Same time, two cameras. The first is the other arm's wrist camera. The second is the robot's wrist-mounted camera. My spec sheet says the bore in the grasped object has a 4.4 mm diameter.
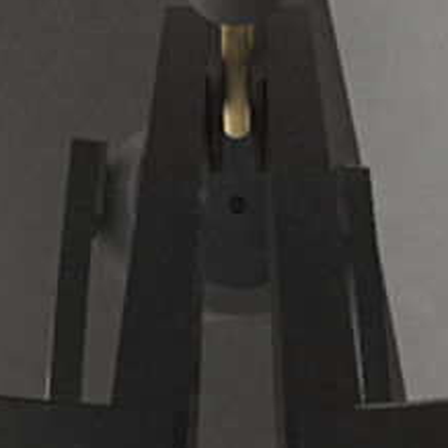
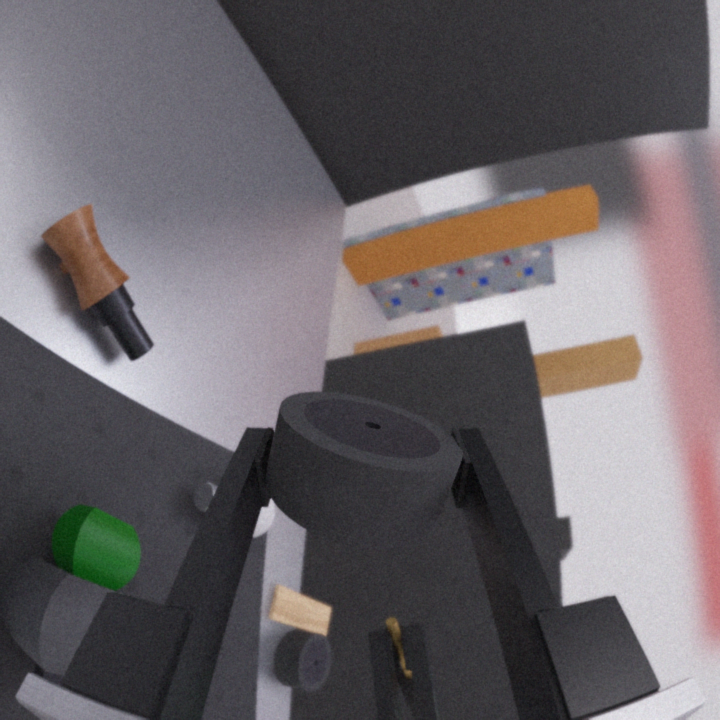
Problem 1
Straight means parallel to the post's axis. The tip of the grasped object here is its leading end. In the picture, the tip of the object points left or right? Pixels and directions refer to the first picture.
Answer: right
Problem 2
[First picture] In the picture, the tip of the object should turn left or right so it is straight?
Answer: left
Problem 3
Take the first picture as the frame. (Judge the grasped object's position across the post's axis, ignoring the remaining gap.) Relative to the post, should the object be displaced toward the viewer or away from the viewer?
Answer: Toward the viewer
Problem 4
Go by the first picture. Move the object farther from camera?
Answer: No
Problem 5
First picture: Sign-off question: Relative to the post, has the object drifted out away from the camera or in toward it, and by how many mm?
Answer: Out away from the camera, 4 mm
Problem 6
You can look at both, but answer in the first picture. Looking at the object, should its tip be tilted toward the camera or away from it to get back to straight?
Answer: away
